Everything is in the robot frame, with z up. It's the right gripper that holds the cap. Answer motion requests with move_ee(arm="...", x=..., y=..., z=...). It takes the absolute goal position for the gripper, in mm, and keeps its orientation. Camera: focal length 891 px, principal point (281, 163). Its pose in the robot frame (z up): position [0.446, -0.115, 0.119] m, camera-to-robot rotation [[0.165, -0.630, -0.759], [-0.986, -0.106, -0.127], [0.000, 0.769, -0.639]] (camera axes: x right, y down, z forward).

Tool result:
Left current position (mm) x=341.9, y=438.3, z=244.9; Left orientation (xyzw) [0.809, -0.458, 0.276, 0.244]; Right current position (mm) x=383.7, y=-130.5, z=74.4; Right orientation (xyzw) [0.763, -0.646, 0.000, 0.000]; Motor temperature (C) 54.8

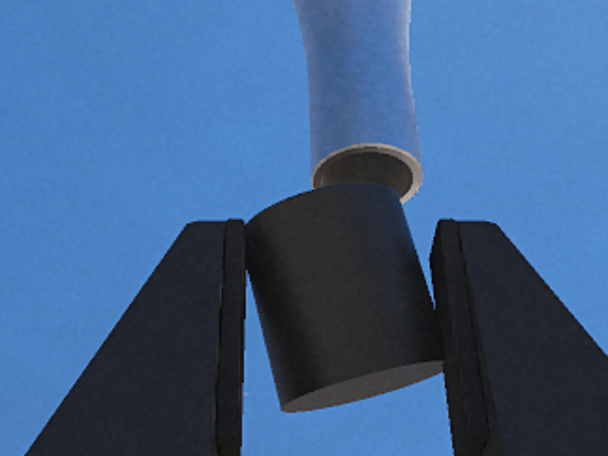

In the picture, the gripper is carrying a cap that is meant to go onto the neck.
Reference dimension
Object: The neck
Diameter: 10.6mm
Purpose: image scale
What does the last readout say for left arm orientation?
[0.809, -0.458, 0.276, 0.244]
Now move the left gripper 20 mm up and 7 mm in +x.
move_ee(arm="left", x=348.9, y=438.3, z=264.9)
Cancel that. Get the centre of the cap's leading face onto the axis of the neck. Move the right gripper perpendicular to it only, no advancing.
move_ee(arm="right", x=384.2, y=-135.2, z=74.4)
